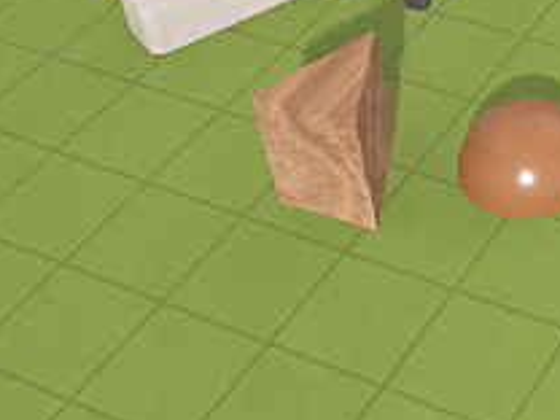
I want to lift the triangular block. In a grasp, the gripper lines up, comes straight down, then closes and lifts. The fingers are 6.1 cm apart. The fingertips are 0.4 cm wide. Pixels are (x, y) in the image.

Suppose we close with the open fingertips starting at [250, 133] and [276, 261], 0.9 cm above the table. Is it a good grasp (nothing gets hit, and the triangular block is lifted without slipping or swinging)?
No.
